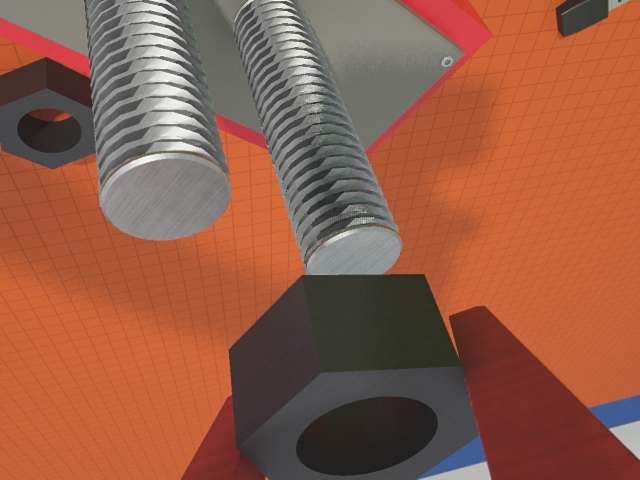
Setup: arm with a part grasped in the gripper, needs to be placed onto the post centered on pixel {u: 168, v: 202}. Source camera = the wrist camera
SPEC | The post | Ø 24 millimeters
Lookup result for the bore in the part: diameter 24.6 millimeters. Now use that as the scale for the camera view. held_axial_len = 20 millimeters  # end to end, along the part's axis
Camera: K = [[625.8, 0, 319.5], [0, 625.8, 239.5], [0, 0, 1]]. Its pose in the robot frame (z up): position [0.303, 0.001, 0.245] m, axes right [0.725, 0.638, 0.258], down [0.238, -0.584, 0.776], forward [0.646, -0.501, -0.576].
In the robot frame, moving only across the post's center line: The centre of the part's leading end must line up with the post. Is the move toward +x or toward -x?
-x

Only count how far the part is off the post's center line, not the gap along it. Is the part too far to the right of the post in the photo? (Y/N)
Y

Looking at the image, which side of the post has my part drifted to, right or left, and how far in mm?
Right, 25.1 mm

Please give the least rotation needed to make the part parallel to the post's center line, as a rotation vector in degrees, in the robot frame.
[5, 11, 0]

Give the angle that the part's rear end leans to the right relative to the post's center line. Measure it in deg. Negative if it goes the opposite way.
-4

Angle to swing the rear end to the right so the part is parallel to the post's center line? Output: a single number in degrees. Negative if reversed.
+4

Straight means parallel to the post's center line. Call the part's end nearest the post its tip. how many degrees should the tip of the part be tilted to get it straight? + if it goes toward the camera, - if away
+11°

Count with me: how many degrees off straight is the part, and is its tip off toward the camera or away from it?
11 degrees, away from the camera.

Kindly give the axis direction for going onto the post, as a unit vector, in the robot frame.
[0.00, 0.00, -1.00]

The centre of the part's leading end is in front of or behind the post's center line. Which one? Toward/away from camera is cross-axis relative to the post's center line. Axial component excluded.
behind

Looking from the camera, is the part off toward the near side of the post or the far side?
Far side

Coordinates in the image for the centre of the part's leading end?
[344, 344]

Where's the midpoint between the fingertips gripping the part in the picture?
[355, 359]

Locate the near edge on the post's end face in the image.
[151, 160]

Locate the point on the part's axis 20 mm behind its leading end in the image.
[367, 436]

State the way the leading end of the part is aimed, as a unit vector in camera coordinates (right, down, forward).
[-0.17, -0.67, 0.73]

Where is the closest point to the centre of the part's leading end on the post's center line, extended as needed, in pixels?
[186, 315]

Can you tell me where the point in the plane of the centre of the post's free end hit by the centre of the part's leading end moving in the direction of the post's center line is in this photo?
[312, 246]
